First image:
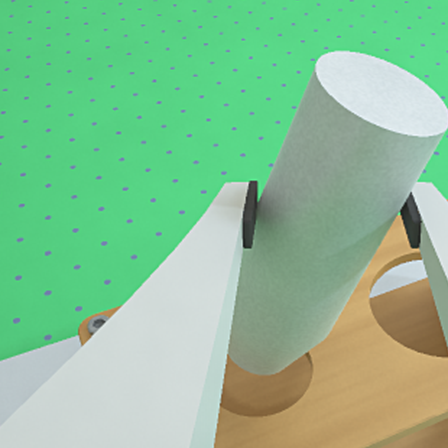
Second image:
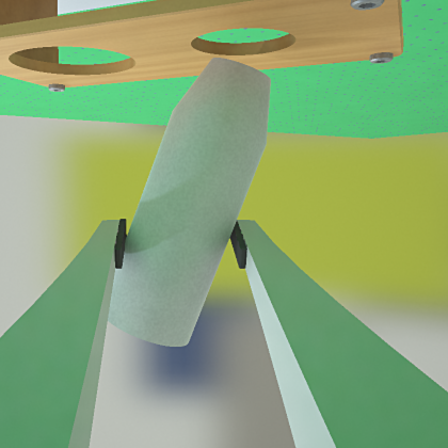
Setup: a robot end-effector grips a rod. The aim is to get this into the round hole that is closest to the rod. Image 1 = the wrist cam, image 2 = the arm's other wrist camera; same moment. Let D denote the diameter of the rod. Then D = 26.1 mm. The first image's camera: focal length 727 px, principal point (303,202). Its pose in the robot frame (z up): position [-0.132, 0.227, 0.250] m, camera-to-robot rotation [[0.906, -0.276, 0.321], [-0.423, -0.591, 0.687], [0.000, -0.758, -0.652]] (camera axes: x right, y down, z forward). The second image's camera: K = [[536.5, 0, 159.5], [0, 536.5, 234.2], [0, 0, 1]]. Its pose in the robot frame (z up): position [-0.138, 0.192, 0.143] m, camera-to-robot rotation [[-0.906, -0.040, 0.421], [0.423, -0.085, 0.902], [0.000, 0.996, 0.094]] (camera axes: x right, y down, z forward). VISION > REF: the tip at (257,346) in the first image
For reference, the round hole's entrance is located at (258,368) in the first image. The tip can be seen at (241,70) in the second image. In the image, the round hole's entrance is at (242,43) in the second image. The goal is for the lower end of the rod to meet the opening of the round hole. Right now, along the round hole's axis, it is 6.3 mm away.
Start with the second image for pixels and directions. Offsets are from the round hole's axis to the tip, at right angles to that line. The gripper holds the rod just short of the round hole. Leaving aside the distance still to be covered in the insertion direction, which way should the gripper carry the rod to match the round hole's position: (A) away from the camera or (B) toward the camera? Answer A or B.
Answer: B

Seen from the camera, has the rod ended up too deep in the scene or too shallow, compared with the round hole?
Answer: Too deep

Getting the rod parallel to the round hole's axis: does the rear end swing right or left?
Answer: right

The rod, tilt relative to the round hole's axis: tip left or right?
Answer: right
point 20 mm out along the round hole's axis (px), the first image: (254,313)
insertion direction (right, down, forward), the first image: [0.00, 0.76, 0.65]
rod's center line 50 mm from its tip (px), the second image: (173,249)
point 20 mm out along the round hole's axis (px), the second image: (241,123)
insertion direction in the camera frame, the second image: [0.00, -1.00, -0.09]
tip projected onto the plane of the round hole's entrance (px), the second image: (241,44)
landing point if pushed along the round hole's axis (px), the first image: (258,363)
